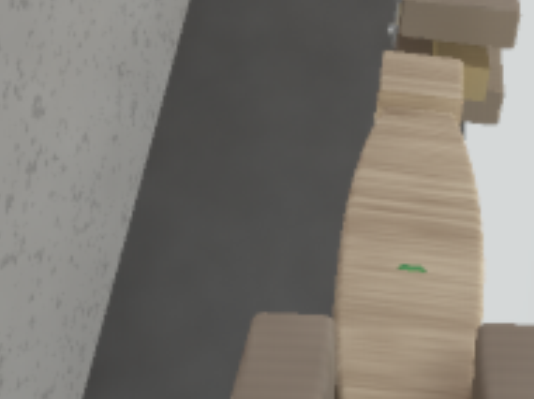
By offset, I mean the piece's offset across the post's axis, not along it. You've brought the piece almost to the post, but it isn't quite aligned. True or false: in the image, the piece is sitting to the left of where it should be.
True
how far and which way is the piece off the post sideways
8.4 mm left
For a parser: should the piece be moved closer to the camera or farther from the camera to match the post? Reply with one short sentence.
It should be moved farther from the camera.
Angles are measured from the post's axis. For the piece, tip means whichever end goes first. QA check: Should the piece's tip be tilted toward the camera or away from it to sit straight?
The tip should be tilted 4° away from the camera.
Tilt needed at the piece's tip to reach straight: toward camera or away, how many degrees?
Away, 4°
